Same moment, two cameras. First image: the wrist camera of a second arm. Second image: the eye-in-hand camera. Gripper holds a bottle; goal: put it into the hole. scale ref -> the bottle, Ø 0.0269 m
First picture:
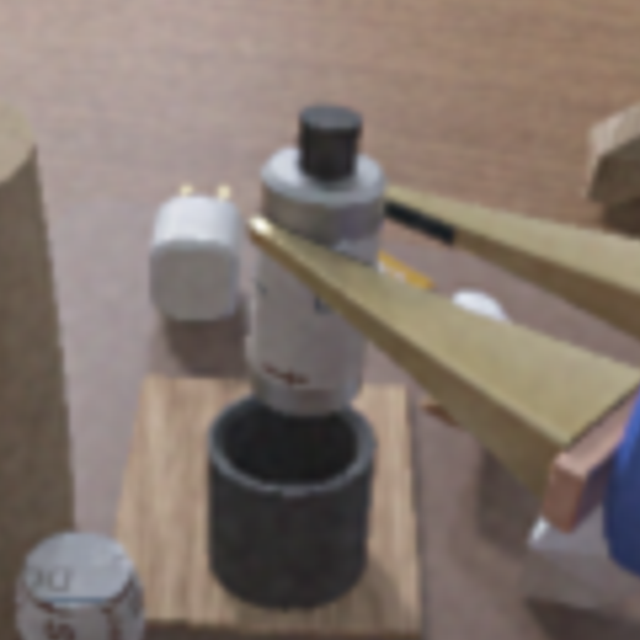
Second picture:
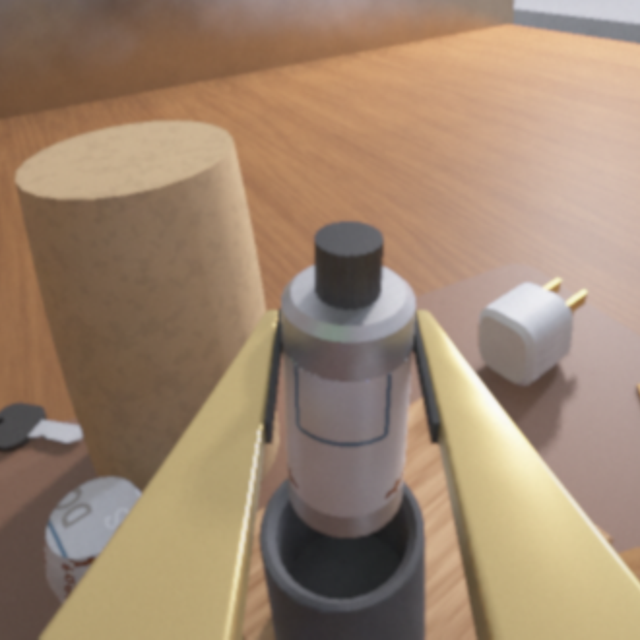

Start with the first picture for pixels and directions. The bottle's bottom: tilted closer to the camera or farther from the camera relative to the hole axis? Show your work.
If it were straight, the bottle would be seen about 54° from end-on
It's seen about 57° from end-on
Its upper end leans 57 - 54 = 3° farther from the camera, so its bottom points closer to the camera
Answer: Closer

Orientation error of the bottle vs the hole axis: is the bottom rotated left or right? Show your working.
Bottom at (303, 388)
50 mm back along its center line: (323, 194)
If it were straight, that would be at (312, 199)
The difference has a component of 10.9 px right
At about 4.68 px/mm, that's 10.9 / 4.68 = 2.3 mm
Its upper end leans asin(2.3 / 50) = 3° that way, so its bottom points left
Answer: Left

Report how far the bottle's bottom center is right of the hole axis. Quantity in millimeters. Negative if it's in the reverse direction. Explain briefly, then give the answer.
Bottom at (303, 388), hole at (291, 437)
Gap along the axis ≈ 14.6 mm
Pushed straight in, it lands at (301, 437)
Its miss has a component of 10.1 px right
Scale that way ≈ 4.18 px/mm
Offset = 10.1 / 4.18 = 2.4 mm
Answer: 2.4

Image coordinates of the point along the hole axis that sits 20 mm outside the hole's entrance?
(294, 369)

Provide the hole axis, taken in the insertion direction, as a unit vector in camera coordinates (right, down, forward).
[-0.05, 0.78, 0.62]

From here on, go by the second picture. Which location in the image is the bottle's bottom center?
(345, 488)

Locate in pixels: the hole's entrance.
(341, 524)

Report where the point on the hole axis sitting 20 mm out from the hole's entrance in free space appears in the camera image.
(336, 466)

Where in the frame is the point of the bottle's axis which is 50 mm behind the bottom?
(347, 316)

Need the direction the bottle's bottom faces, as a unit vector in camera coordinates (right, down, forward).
[0.00, 0.92, 0.40]

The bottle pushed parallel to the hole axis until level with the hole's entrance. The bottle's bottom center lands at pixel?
(348, 530)

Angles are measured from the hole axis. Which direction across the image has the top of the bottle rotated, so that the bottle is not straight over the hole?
Right

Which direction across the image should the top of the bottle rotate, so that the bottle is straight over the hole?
Left
